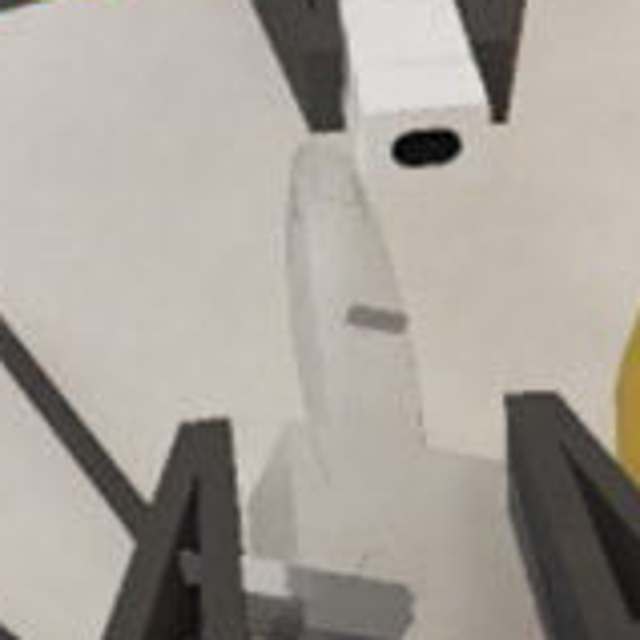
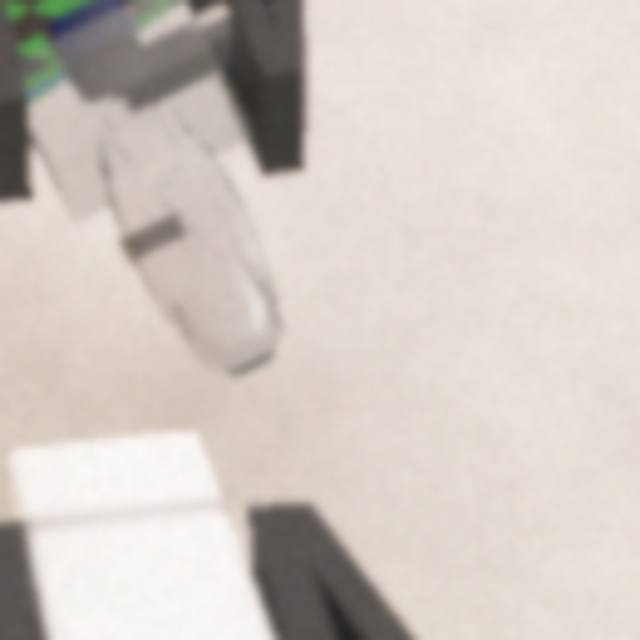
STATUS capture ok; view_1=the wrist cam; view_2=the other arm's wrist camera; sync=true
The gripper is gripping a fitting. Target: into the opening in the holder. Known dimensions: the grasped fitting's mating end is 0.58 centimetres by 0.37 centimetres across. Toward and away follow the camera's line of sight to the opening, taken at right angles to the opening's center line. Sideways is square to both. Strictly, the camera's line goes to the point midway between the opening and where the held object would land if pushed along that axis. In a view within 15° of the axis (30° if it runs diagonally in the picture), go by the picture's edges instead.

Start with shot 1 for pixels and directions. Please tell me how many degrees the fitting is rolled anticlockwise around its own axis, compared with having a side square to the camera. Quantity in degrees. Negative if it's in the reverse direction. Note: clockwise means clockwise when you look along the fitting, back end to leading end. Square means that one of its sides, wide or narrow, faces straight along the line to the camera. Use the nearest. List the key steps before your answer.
Across its leading end, its midline runs from (301, 147) to (339, 155)
Square to the camera, that would run from (300, 154) to (340, 148)
So it's rolled about 27° clockwise
Answer: -27
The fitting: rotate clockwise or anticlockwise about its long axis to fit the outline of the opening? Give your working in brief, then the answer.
Across its leading end, its midline runs from (301, 147) to (339, 155)
Matched to the opening, that would run from (300, 153) to (340, 149)
So it's rolled about 22° clockwise
Answer: anticlockwise
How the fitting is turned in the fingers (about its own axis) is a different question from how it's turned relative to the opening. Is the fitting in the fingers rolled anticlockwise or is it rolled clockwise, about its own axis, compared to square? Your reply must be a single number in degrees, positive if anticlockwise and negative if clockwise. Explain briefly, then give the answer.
Across its leading end, its midline runs from (301, 147) to (339, 155)
Square in the fingers, that would run from (300, 153) to (340, 149)
So it's rolled about 22° clockwise
Answer: -22
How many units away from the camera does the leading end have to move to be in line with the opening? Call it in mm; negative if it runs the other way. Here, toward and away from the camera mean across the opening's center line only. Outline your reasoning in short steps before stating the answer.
Shot 1: leading end at (320, 151), opening at (426, 148)
Shot 2: leading end at (247, 355), opening at (106, 506)
Let g be the gap along the axis, d the offset away from shot 1's camera, and s the offset to the right in shot 1
s ≈ -9.2 mm
In shot 1 it looks -1.9 mm out along the axis: 0.61 g + 0.79 d + 0.04 s = -1.9
In shot 2 it looks 6.5 mm out along the axis: 0.58 g - 0.77 d + 0.26 s = 6.5
Solving: g = 6.3 mm, d = -6.8 mm
Answer: 6.8
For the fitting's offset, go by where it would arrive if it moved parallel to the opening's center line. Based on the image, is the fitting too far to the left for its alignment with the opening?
Yes
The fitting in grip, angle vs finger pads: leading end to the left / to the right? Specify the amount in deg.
0 deg
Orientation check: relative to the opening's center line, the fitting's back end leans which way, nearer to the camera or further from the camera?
further
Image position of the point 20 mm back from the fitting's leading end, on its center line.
(348, 315)
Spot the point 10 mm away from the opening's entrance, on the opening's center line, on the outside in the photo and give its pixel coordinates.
(445, 217)
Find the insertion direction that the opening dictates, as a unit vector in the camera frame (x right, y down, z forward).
[-0.01, -0.52, 0.85]
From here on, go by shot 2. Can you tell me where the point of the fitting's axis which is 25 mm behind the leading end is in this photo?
(168, 193)
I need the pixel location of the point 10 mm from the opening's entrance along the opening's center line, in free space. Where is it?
(81, 416)
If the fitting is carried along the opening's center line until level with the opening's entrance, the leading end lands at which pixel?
(272, 410)
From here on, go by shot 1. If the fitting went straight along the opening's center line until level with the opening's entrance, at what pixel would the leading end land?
(313, 109)
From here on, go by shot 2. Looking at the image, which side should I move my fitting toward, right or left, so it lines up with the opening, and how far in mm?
Left, 11.1 mm
